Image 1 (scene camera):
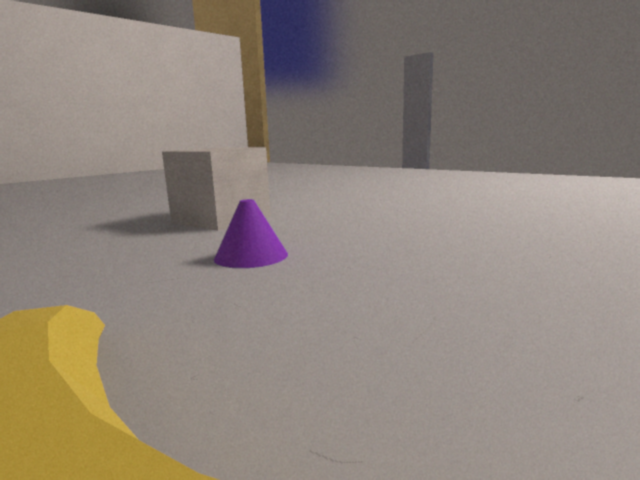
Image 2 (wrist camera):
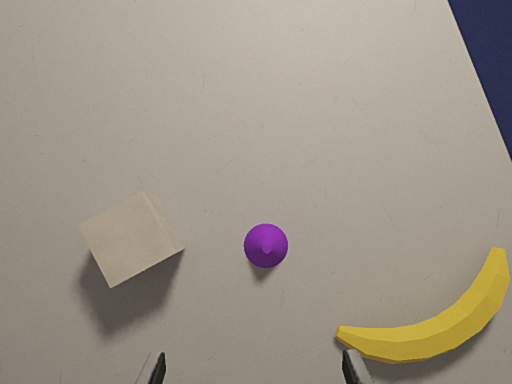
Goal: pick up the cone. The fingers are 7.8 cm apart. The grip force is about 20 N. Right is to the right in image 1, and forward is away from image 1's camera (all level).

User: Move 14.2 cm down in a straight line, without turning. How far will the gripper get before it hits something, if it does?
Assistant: All the way
